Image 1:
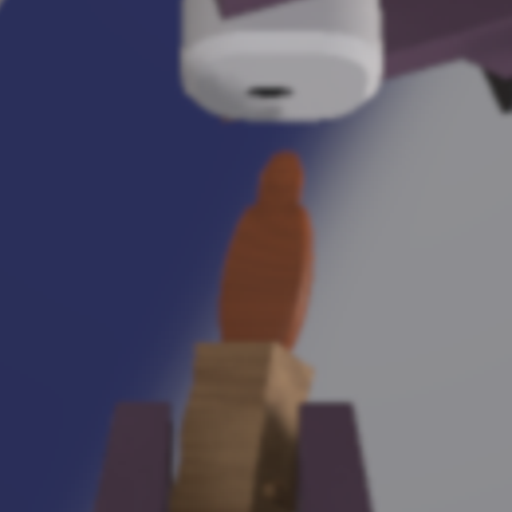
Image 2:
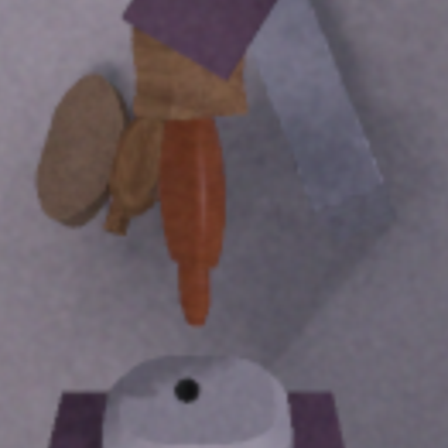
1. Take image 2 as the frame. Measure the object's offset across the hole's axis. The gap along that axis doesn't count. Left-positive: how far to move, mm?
1 mm
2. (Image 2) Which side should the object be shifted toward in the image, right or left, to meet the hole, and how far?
Left, 1 mm
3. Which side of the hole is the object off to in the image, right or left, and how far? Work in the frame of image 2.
Right, 1 mm
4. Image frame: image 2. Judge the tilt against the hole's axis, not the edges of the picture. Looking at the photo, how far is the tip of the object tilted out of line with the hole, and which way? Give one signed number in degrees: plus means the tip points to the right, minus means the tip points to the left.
2°
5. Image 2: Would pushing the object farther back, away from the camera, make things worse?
No
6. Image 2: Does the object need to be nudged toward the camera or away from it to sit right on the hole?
Away from it
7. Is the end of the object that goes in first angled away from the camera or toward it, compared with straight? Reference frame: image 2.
toward
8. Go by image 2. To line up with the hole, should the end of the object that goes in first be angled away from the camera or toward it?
away
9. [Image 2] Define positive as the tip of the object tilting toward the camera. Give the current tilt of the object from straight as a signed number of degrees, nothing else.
9
